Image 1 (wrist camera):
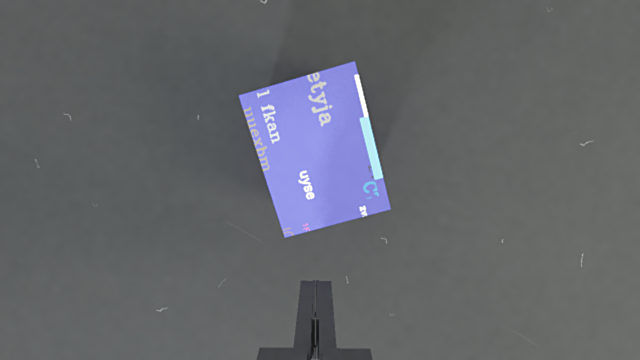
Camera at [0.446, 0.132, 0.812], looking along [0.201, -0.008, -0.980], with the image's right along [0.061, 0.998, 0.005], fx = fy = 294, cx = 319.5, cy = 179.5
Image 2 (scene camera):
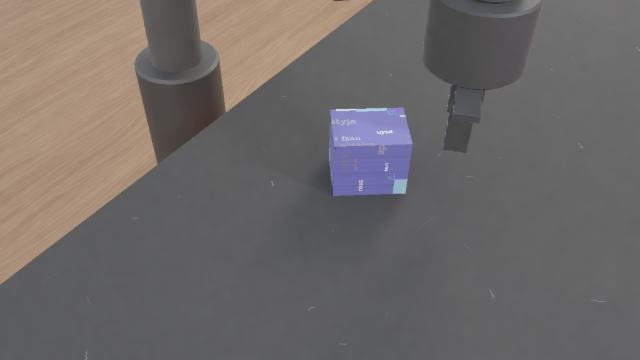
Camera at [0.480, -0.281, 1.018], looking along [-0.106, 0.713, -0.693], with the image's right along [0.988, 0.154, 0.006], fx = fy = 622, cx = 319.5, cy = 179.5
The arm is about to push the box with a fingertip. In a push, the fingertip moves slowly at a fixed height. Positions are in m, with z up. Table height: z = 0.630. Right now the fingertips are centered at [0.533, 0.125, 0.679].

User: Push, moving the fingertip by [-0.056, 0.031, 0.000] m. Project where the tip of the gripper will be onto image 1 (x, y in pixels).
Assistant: [374, 183]

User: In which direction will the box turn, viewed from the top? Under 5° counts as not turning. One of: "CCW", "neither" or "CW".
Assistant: CCW
